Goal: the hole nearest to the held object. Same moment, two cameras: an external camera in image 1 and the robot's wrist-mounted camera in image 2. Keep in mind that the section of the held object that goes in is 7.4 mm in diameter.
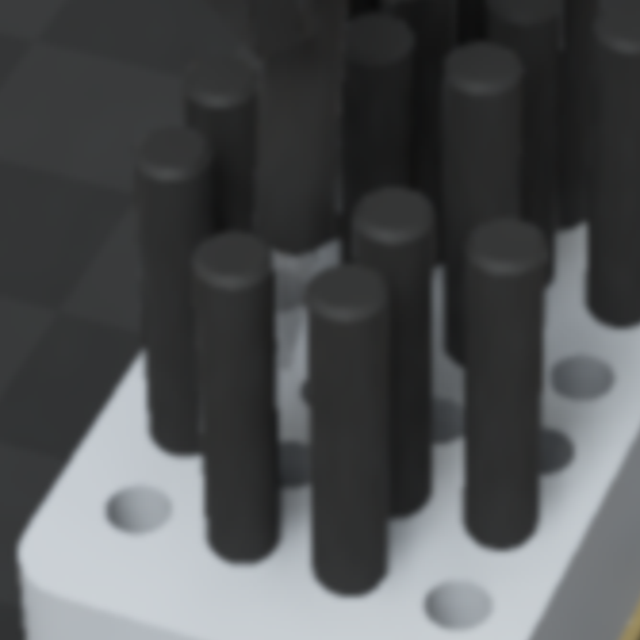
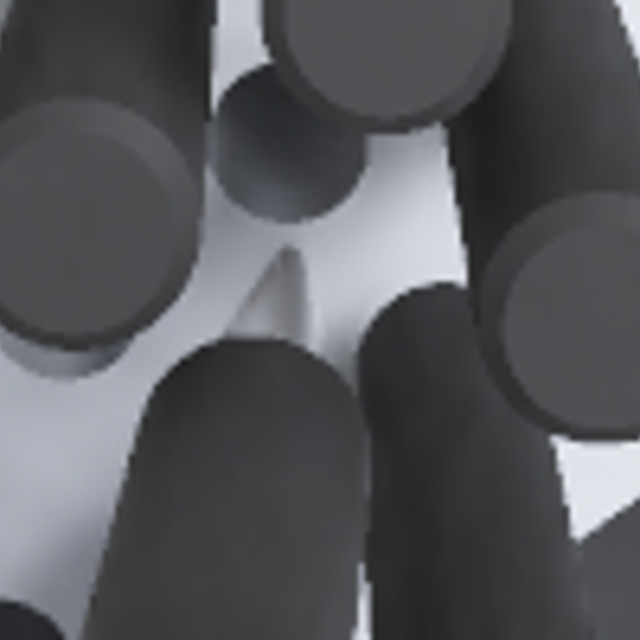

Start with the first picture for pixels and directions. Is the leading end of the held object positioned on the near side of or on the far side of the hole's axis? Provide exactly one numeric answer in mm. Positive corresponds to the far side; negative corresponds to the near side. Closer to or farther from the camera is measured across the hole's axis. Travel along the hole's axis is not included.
0

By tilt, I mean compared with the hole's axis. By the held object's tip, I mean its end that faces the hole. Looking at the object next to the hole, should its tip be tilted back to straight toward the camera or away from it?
Its tip should be tilted back away from the camera.

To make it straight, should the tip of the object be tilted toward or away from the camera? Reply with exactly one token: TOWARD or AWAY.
AWAY
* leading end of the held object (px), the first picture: (286, 365)
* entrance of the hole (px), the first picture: (289, 464)
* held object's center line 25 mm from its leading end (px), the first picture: (293, 215)
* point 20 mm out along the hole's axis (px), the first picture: (286, 354)
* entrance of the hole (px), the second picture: (288, 142)
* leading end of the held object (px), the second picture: (288, 262)
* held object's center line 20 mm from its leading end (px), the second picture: (258, 427)
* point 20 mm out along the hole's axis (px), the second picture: (289, 273)
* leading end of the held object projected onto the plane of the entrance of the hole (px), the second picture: (287, 146)
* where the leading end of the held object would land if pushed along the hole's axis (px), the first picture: (288, 463)
